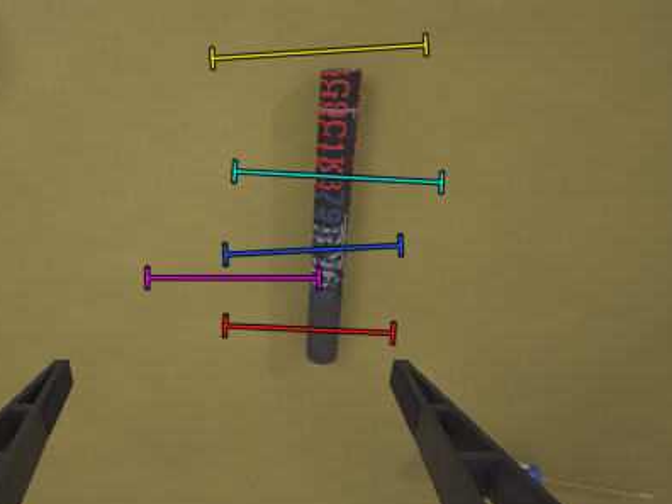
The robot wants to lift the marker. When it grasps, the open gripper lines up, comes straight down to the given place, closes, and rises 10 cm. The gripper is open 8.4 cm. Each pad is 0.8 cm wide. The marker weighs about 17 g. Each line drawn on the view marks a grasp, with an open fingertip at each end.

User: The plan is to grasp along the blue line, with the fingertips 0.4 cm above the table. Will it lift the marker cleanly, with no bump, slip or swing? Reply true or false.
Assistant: true
